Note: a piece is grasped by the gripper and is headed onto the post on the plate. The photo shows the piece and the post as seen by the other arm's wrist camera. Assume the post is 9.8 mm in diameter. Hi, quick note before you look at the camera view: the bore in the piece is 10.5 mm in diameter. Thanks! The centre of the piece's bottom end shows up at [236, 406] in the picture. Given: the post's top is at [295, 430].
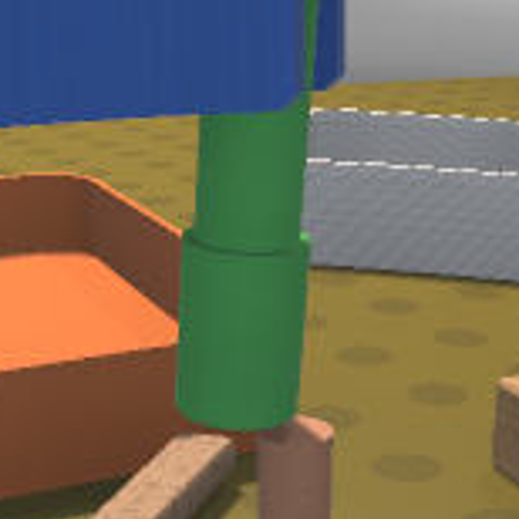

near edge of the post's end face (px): [296, 445]
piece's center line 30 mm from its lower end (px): [250, 182]
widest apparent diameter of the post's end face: 75 px
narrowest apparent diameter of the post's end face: 29 px
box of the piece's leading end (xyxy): [175, 383, 297, 431]
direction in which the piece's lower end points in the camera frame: [-0.06, 0.86, 0.51]
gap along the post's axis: 3 mm
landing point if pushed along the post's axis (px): [236, 424]

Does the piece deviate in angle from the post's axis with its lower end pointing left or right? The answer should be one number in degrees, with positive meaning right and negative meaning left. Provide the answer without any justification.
-4

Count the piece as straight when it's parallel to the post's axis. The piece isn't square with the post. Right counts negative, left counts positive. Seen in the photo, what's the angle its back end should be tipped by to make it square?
4°

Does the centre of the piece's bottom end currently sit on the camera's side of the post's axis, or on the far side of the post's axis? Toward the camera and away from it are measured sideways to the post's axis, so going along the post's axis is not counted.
far side

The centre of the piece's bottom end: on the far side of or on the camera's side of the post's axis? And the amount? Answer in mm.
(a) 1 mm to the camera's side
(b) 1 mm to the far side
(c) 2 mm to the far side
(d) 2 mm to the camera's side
c

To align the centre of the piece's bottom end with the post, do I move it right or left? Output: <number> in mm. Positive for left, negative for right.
-8

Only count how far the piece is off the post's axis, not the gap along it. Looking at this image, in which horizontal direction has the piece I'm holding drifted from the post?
To the left.

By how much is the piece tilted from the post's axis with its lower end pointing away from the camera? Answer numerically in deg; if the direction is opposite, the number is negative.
+1
